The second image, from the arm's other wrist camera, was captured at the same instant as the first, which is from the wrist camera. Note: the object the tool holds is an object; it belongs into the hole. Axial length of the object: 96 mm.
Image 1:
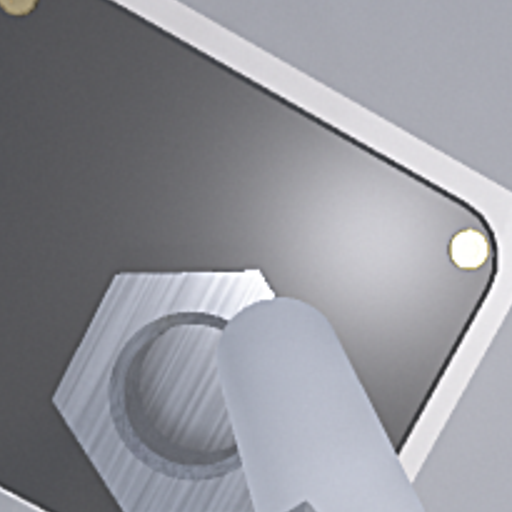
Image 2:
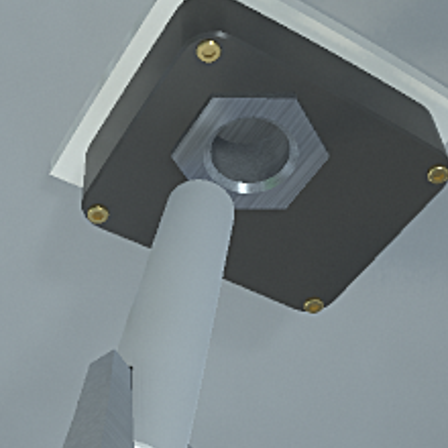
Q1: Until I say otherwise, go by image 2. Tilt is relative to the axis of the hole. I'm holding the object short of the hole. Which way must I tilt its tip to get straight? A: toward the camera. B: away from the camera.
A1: A
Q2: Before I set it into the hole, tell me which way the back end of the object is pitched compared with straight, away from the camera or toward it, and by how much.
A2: Toward the camera by 14°
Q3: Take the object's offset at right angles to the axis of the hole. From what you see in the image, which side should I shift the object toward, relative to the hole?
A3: The right
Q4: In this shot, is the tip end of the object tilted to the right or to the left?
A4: It's tilted to the right.
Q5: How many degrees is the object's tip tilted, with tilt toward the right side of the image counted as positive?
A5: 7°
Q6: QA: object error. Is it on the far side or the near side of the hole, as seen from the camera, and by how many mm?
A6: Far side, 5 mm
